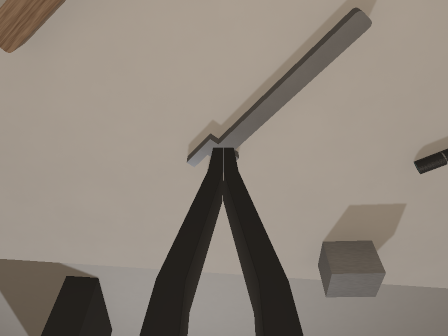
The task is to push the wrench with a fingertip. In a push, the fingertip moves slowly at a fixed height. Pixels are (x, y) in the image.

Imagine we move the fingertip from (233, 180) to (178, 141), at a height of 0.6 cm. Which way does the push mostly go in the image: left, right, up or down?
left

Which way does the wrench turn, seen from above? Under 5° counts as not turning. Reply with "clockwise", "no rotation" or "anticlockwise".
clockwise
